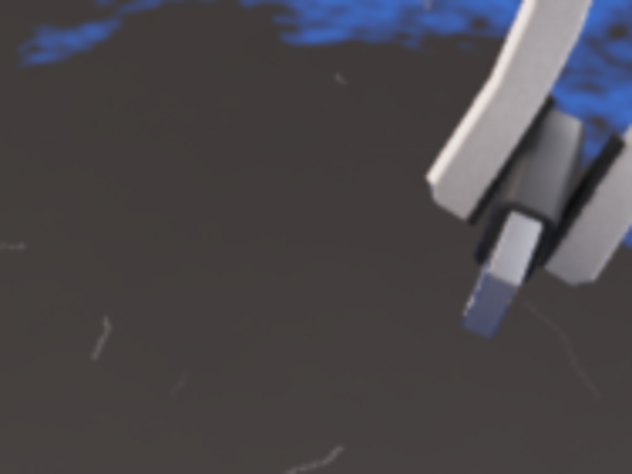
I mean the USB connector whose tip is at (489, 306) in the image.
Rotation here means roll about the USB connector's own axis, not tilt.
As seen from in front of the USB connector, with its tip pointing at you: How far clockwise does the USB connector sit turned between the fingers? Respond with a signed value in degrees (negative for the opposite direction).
-13.2
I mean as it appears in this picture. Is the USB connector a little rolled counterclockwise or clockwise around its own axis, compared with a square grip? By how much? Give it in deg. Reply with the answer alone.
Counterclockwise, 13.2°
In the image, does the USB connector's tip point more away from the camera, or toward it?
Toward
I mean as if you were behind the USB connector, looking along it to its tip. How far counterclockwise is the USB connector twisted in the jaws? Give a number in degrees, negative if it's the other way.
-13.2
